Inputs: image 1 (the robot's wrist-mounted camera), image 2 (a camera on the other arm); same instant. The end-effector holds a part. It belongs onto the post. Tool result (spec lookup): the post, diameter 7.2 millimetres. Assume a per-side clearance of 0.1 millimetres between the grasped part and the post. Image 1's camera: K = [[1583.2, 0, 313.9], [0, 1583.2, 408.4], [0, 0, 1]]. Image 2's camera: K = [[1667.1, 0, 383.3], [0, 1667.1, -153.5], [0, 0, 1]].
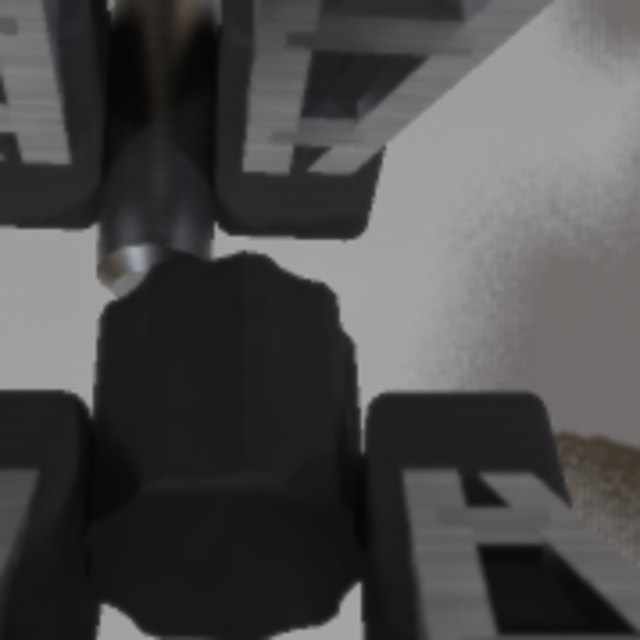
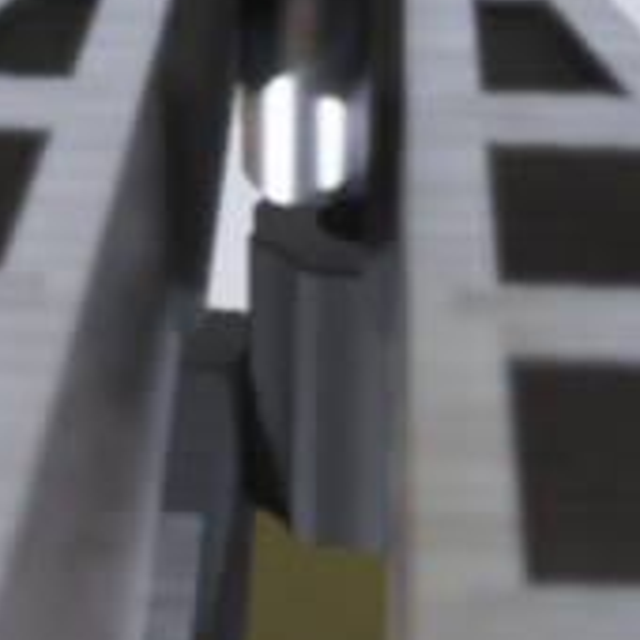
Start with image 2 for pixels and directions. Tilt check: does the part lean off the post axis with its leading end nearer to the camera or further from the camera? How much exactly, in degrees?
Further, 18°
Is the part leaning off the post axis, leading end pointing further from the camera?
Yes
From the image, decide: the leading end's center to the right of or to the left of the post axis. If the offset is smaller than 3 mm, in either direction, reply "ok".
Right
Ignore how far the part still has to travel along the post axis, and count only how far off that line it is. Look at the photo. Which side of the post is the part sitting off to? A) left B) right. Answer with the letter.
B
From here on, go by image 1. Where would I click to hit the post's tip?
(153, 290)
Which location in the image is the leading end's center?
(225, 343)
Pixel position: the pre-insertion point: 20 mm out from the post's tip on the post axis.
(140, 604)
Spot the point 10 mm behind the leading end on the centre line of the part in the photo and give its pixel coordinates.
(225, 469)
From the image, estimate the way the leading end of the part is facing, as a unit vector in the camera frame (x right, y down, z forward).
[-0.04, -0.73, 0.68]
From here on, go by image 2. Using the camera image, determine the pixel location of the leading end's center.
(379, 218)
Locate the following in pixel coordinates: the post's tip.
(303, 174)
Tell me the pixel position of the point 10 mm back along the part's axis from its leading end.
(375, 374)
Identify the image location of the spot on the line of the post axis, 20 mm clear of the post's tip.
(301, 416)
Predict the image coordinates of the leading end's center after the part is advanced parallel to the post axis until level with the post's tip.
(381, 174)
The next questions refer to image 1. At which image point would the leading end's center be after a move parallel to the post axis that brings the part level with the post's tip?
(226, 294)
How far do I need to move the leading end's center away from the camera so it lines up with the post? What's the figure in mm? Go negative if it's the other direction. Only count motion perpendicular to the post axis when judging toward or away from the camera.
-0.2
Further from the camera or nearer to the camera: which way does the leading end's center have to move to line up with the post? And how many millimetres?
Nearer, 0.2 mm
